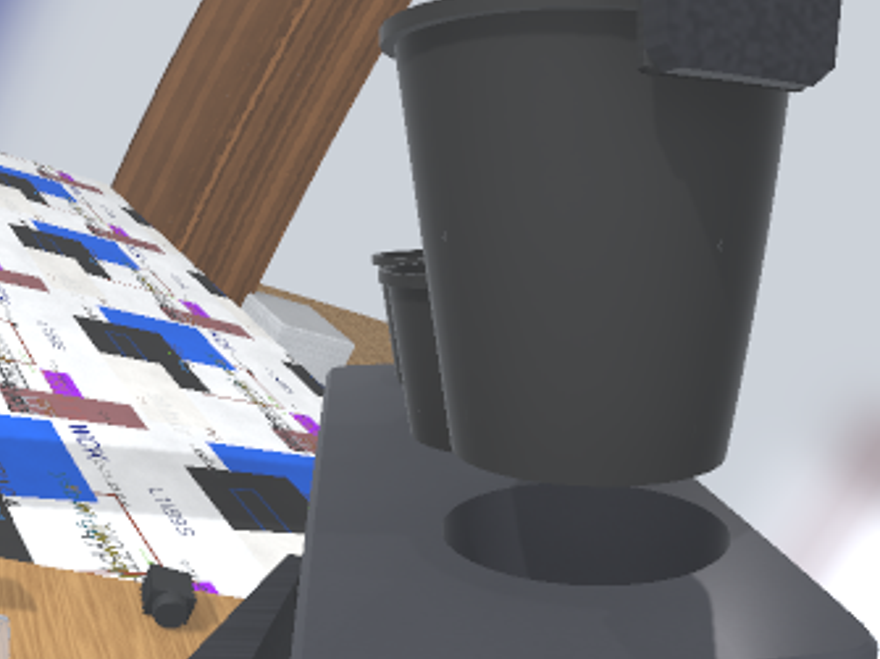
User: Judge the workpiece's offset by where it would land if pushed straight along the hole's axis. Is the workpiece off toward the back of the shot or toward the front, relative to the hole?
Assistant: Toward the front

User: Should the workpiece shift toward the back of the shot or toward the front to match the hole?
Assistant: Toward the back

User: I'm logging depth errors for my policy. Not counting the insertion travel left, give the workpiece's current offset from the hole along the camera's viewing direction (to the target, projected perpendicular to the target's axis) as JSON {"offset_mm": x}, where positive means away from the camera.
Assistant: {"offset_mm": -3}
